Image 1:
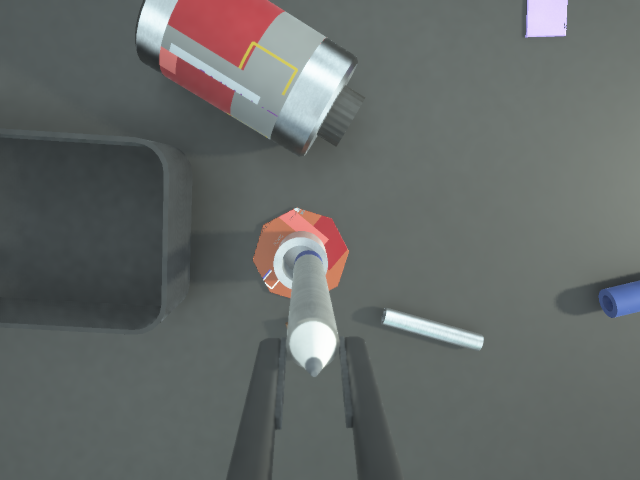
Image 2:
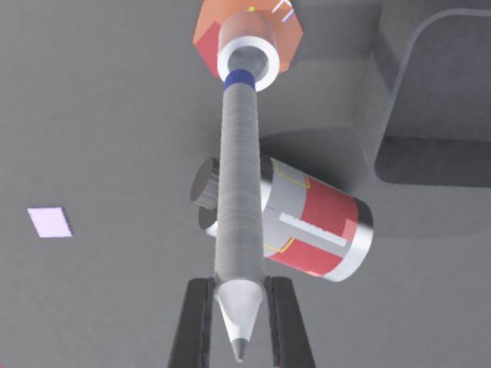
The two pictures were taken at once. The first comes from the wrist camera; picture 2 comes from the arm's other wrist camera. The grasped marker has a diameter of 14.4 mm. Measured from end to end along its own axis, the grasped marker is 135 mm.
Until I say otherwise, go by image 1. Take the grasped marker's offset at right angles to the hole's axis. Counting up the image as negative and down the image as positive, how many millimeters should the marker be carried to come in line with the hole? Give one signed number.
+2.4 mm

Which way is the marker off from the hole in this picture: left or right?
right
